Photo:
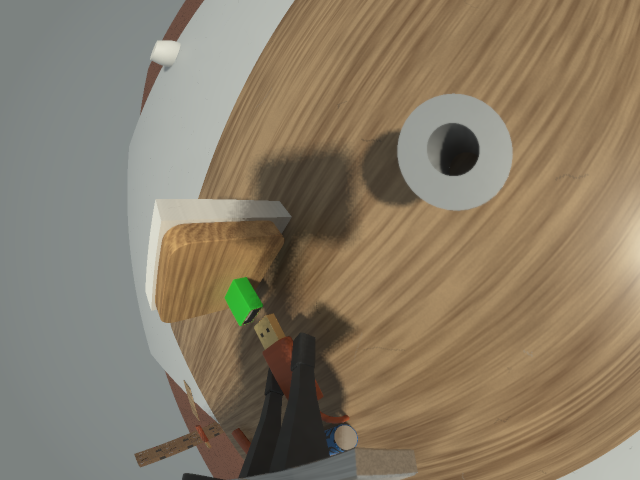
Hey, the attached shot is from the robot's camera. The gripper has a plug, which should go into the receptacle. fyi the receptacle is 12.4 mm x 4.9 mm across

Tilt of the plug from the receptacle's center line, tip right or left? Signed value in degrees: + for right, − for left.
5
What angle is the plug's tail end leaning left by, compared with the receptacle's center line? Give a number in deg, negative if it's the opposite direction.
5
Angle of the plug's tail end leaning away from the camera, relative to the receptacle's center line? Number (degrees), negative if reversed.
2
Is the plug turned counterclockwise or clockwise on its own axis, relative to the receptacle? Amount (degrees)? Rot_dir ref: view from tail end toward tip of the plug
5 degrees clockwise
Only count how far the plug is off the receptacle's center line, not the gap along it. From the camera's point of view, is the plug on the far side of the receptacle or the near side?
The far side
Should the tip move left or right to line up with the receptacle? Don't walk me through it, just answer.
left
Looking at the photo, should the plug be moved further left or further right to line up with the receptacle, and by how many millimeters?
Further left, 3.7 mm
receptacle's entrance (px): (251, 316)
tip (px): (263, 320)
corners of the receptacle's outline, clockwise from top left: (251, 310), (260, 307), (251, 321), (242, 324)
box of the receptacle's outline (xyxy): [242, 307, 260, 324]
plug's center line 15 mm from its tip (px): (278, 350)
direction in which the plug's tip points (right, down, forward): [-0.49, -0.77, 0.41]
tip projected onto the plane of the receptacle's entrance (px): (259, 313)
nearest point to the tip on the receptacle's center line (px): (255, 323)
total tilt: 6 degrees
